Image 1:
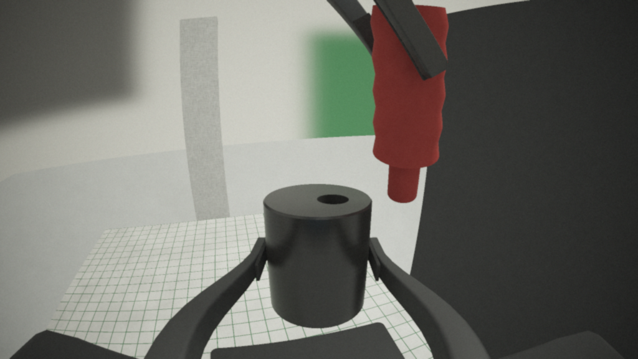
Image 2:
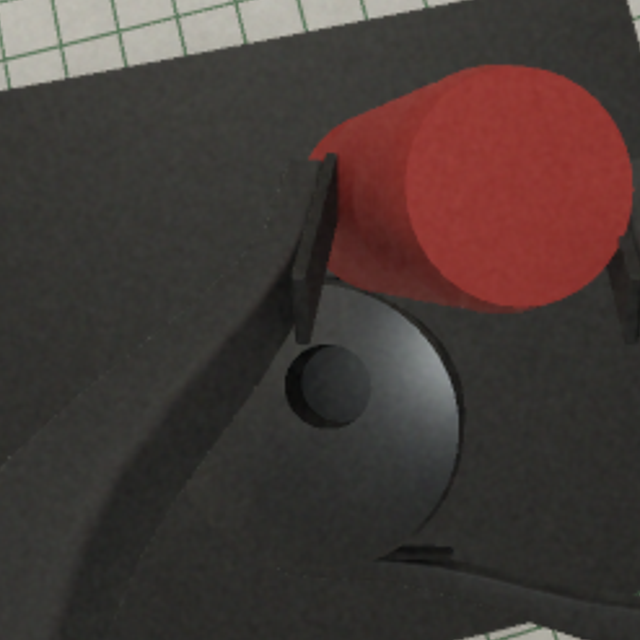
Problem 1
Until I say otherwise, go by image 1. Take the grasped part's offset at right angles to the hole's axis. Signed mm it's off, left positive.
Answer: -26.8 mm
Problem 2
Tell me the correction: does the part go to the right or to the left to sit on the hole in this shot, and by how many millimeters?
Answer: To the left, 26.8 millimeters
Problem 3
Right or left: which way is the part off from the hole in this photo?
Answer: It's off to the right.
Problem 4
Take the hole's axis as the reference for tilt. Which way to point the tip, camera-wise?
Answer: Toward the camera.
